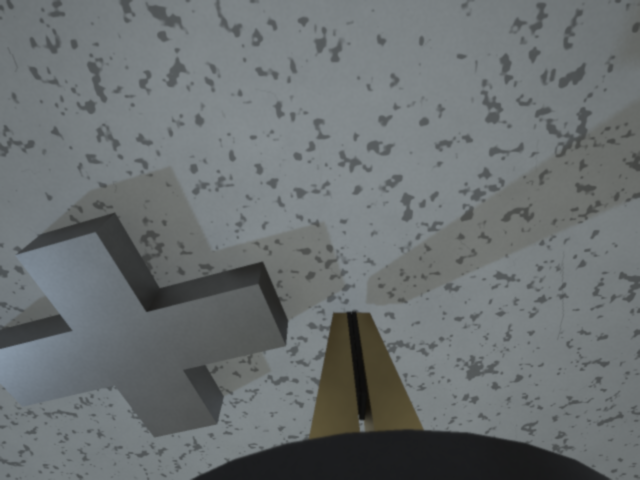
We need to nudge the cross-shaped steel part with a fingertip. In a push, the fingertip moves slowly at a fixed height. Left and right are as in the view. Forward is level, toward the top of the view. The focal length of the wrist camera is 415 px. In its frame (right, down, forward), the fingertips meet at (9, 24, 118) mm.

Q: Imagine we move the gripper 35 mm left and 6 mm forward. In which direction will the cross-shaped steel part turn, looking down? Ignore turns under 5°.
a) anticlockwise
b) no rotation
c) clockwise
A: a

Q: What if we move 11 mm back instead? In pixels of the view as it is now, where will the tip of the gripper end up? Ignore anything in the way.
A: (349, 351)

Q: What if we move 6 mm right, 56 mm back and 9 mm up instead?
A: (363, 472)
